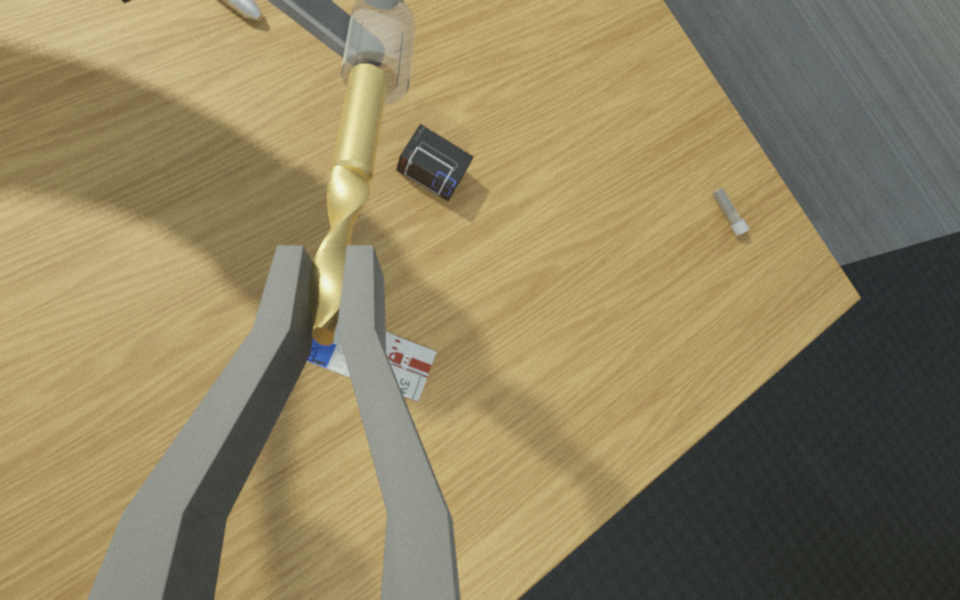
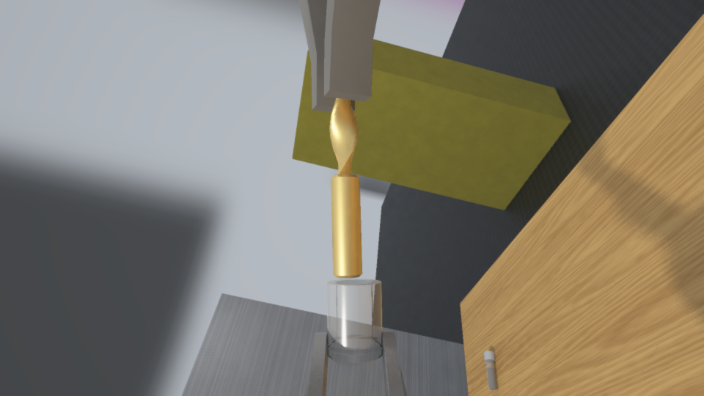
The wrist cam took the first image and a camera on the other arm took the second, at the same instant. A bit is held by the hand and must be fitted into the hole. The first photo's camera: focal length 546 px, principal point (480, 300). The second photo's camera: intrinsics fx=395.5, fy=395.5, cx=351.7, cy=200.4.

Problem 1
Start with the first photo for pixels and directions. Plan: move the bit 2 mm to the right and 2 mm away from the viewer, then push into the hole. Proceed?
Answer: Yes. It's already straight, so go ahead.
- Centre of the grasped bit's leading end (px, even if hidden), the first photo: (369, 76)
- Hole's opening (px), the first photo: (375, 79)
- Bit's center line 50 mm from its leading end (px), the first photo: (344, 217)
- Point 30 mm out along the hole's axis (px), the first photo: (364, 158)
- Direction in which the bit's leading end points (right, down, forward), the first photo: [0.03, -0.89, 0.46]
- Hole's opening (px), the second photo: (354, 282)
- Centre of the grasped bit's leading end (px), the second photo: (347, 276)
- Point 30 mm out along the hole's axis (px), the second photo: (353, 201)
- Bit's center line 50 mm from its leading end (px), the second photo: (344, 140)
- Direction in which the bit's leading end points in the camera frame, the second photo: [0.03, 1.00, -0.06]
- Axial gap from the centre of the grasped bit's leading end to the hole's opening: 2 mm
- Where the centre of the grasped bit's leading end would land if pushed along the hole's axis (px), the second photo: (347, 282)
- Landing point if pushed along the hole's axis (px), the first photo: (369, 71)
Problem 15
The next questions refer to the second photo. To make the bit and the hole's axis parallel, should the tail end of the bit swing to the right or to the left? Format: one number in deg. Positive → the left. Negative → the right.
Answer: -1
